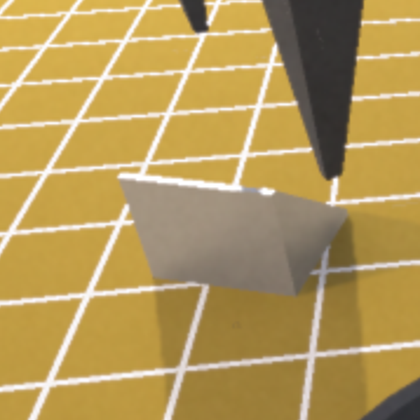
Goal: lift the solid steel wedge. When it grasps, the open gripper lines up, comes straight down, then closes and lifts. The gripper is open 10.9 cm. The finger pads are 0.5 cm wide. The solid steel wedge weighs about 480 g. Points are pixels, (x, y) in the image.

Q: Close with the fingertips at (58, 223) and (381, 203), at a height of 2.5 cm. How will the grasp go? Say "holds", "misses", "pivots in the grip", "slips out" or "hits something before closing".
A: holds
